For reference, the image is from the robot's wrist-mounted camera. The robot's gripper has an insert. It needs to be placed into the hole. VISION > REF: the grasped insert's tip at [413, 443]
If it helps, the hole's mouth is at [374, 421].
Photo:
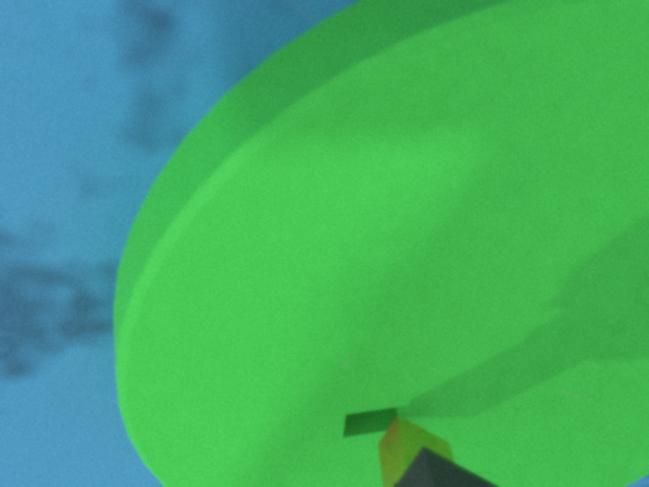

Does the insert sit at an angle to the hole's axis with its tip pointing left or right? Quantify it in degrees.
4.6 deg right

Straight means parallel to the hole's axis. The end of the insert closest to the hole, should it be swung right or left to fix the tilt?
It should be swung left.

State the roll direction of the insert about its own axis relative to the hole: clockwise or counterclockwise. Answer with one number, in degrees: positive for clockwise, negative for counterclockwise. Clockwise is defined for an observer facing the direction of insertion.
+30.2

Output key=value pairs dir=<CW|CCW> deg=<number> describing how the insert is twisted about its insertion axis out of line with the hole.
dir=CW deg=30.2

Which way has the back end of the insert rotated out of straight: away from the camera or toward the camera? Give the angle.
Toward the camera, 28.7°

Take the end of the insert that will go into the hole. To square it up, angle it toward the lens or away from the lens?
Toward the lens

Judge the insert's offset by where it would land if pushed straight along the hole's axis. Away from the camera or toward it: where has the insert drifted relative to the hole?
Away from it

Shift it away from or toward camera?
Toward

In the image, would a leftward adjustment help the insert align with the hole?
Yes

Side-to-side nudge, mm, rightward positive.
-4.1 mm
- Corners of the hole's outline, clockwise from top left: [345, 414], [406, 405], [401, 428], [342, 437]
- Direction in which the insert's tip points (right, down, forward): [0.00, -0.29, 0.96]
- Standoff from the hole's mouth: 4.1 mm
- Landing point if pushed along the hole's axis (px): [405, 418]
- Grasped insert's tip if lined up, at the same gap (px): [382, 447]
